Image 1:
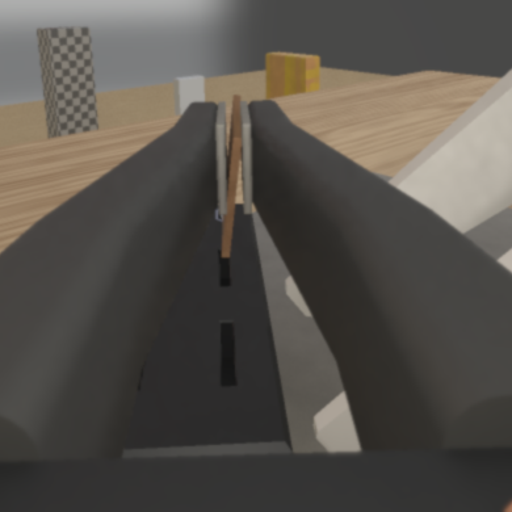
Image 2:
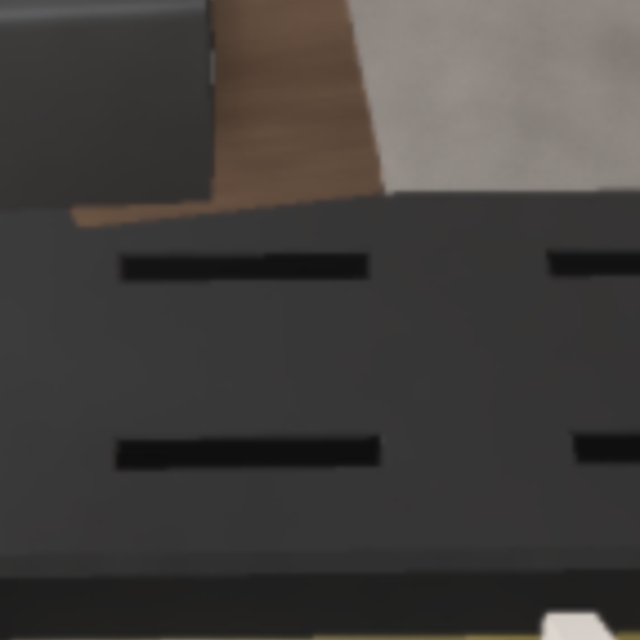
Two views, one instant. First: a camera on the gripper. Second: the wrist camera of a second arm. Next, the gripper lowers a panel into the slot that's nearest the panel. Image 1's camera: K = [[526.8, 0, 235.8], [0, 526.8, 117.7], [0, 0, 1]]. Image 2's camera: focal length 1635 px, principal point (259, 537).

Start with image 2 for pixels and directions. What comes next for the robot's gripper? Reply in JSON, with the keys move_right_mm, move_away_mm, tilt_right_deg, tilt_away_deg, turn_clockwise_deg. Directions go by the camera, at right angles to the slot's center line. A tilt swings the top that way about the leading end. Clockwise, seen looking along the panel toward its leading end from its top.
{"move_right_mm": 1.9, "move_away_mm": 0.7, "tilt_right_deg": 11, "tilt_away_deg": 6, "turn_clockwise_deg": -2}
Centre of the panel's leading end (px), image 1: (226, 225)
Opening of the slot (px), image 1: (227, 350)
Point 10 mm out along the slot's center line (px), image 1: (226, 322)
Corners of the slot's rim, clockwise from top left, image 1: (220, 321), (232, 320), (235, 384), (221, 385)
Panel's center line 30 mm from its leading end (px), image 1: (235, 135)
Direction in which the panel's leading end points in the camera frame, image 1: [-0.09, 0.91, 0.41]
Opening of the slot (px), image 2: (249, 450)
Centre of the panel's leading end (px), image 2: (229, 202)
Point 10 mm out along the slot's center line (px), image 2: (249, 401)
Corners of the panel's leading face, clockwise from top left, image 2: (81, 210), (383, 175), (384, 194), (80, 229)
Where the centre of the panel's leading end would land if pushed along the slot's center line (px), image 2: (233, 455)
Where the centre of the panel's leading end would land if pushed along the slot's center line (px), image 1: (229, 354)

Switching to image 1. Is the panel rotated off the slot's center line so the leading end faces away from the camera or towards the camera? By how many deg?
Away, 11°

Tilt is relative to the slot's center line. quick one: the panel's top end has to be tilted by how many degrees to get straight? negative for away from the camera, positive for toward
-11°
